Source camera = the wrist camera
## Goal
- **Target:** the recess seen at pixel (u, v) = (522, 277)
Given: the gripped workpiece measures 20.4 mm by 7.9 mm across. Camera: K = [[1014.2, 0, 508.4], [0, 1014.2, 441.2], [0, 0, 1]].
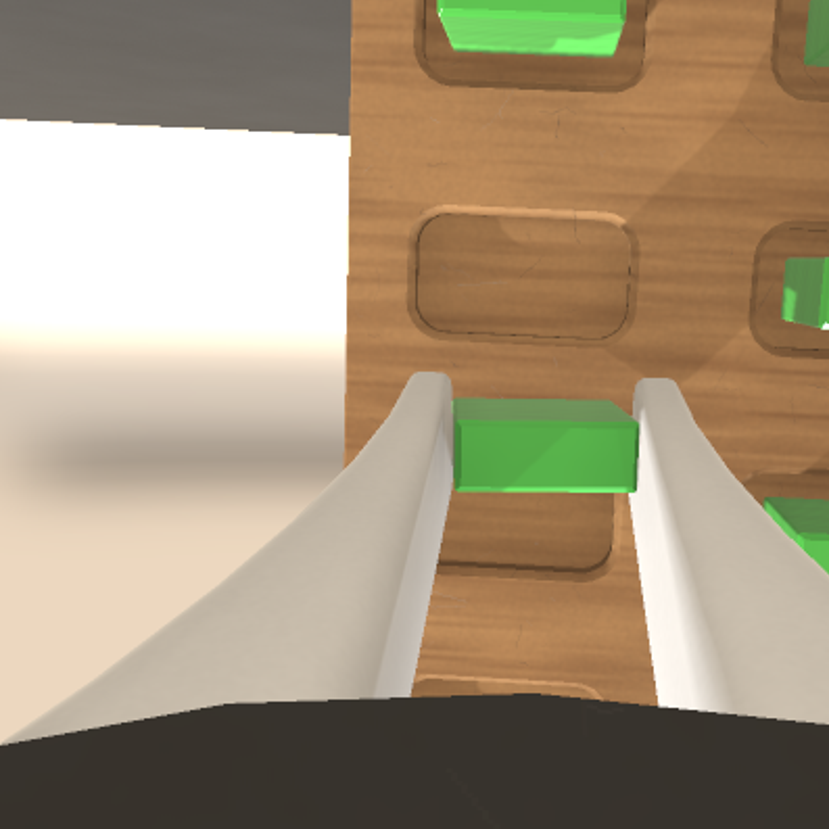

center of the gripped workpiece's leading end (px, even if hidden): [531, 428]
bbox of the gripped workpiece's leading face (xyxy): [455, 401, 606, 455]
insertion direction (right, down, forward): [0.04, -0.17, 0.98]
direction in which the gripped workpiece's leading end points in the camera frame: [-0.07, -0.17, 0.98]
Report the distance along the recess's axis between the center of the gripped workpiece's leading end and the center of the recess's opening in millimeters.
Can't tell exactly from nearly end-on: about 1 to 15 mm. A look from the side would help.
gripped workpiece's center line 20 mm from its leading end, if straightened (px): [528, 458]
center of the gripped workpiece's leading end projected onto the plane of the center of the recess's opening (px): [531, 424]
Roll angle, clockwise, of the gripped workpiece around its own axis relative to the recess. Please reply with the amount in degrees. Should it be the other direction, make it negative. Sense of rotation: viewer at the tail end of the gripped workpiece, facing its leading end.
-1.3
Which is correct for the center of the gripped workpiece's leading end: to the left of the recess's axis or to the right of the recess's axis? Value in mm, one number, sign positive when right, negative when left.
1.3
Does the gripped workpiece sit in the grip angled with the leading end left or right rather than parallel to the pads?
left
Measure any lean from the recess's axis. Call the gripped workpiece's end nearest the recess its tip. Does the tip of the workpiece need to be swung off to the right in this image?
Yes.
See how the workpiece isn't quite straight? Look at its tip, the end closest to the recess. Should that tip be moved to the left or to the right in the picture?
Right
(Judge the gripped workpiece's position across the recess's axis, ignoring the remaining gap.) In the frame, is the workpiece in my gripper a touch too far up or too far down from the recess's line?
down
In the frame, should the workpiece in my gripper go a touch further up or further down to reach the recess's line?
up
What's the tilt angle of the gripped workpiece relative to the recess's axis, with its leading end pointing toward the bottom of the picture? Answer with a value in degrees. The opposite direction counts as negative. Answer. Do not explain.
0.1
